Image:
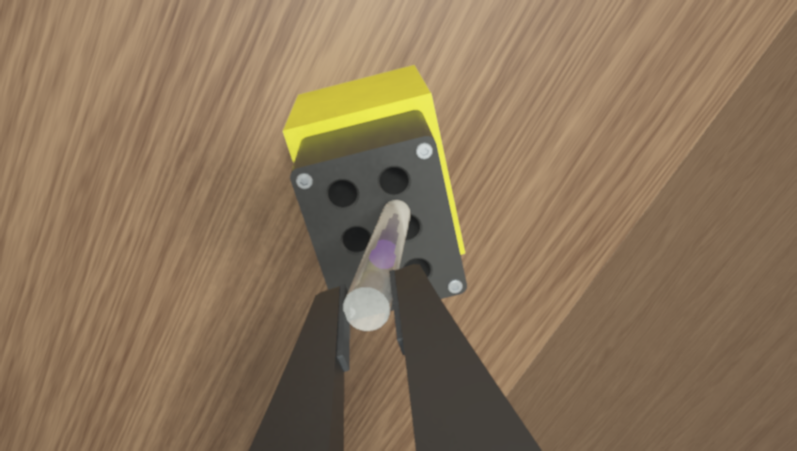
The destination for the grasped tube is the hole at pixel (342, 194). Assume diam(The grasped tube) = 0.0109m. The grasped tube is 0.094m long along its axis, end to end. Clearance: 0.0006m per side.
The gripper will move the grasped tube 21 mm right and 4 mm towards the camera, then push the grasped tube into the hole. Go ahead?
Not yet. That move goes the wrong way. Tilt the grasped tube's tail end 8° right and 10° away from the camera, pivoting on its tip. Shift the grasped tube 21 mm left and 4 mm towards the camera. Then slide it straight in.
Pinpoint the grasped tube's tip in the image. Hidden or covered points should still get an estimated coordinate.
(396, 213)
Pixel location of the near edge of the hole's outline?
(341, 180)
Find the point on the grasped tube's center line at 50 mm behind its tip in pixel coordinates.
(384, 252)
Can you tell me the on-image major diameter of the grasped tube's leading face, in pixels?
25 px
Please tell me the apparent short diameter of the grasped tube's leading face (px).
24 px
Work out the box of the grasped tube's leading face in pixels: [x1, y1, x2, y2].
[384, 201, 408, 225]
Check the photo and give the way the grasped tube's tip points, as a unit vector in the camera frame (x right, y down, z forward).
[0.07, -0.26, 0.96]
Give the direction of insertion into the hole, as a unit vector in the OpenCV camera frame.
[-0.07, -0.42, 0.90]
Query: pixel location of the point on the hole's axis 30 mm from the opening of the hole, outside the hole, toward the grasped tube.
(341, 225)
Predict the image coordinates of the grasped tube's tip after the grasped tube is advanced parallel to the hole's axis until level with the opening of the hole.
(394, 201)
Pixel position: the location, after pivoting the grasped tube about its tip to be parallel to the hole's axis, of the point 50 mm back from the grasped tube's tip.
(407, 277)
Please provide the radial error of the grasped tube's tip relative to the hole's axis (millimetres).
21 mm
